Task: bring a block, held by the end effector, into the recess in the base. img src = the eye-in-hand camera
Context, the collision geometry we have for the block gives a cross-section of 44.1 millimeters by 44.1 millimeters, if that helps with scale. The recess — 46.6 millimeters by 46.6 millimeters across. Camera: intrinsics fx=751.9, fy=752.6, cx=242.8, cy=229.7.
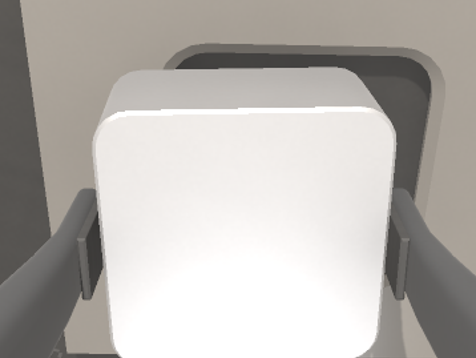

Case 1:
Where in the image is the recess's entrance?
[296, 178]

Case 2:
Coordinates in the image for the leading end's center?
[239, 188]

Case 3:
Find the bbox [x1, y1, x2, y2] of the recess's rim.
[167, 54, 440, 282]

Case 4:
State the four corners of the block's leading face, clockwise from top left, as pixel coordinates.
[110, 72], [364, 69], [349, 287], [128, 293]

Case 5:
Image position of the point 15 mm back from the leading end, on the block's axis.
[243, 224]

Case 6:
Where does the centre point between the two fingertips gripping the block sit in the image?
[243, 211]

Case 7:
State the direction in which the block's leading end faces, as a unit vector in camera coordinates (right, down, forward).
[-0.05, -0.44, 0.89]

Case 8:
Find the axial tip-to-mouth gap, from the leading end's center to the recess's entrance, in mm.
4.3

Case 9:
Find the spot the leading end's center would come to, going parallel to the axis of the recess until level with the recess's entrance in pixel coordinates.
[239, 177]

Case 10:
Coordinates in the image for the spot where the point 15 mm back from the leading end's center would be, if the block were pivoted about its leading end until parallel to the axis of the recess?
[238, 231]

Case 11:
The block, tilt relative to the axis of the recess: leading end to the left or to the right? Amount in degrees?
3° left

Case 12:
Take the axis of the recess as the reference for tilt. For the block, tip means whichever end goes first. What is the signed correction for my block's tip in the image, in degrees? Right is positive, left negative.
3°

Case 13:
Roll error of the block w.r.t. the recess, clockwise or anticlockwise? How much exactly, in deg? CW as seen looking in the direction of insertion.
1° anticlockwise

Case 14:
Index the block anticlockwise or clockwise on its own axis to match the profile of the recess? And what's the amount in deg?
1° clockwise

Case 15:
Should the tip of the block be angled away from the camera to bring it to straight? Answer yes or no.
no

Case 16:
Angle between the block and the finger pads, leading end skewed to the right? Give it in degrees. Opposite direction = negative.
-3

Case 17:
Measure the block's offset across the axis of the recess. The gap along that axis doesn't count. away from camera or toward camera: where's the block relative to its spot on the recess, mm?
toward camera, 0.9 mm

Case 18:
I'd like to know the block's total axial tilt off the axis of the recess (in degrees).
6
